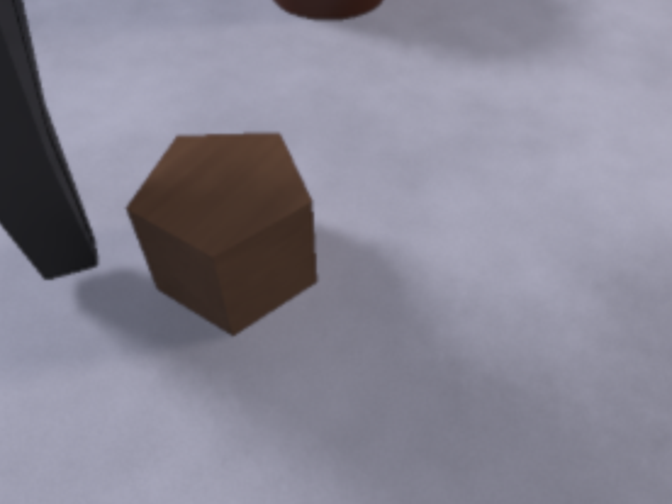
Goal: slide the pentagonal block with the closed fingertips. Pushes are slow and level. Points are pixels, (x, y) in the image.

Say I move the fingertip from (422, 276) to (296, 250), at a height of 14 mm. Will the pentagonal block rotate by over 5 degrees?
No.

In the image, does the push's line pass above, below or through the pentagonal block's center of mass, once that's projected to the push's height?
Through it

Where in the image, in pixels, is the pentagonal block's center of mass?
(231, 227)

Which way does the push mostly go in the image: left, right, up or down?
left
